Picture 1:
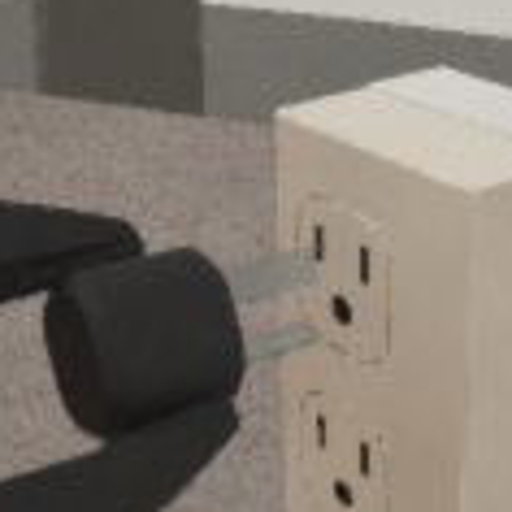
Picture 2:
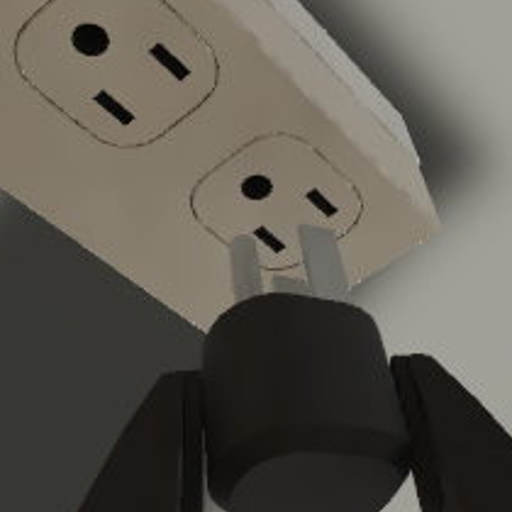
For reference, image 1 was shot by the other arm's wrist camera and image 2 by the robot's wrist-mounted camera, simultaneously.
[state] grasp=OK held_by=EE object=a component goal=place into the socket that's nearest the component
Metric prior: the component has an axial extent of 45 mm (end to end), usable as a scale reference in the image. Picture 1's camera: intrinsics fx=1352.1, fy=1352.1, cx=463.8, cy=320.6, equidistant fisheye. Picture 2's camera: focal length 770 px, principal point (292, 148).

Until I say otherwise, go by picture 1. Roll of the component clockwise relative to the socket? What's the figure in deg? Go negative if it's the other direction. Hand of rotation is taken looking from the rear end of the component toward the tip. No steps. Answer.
-29
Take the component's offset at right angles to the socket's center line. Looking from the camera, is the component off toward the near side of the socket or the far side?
Near side
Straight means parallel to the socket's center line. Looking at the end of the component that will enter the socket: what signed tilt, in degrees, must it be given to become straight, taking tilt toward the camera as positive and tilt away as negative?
2°
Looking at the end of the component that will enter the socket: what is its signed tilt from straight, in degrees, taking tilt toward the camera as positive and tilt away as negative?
-2°
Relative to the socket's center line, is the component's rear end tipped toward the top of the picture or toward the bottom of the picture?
Up
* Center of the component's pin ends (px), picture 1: (301, 299)
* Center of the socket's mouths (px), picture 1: (341, 280)
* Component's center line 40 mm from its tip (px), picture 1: (99, 354)
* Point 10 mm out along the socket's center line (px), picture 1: (296, 295)
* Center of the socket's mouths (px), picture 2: (277, 206)
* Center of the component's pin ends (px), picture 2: (274, 248)
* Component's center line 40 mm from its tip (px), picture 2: (310, 460)
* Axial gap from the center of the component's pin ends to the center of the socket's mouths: 10 mm
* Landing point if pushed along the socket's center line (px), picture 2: (270, 211)
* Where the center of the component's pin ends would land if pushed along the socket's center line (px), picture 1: (348, 283)
